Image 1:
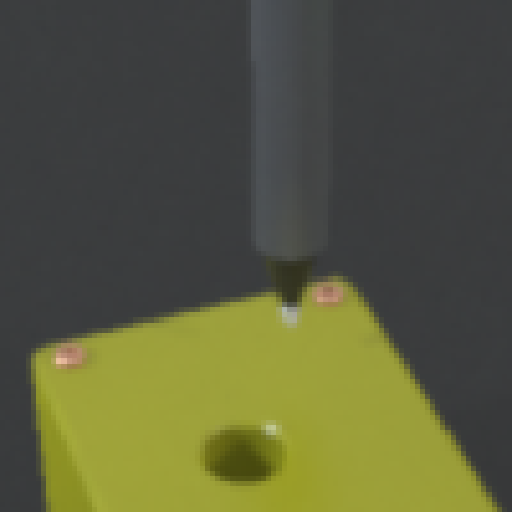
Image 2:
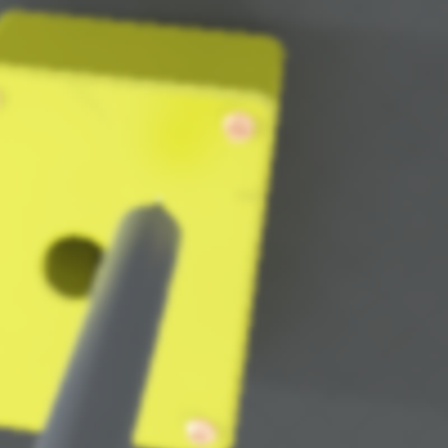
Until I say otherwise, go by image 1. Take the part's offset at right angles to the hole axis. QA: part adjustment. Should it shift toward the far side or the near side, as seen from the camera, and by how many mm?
Near side, 20.1 mm
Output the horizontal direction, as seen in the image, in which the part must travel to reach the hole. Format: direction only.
left
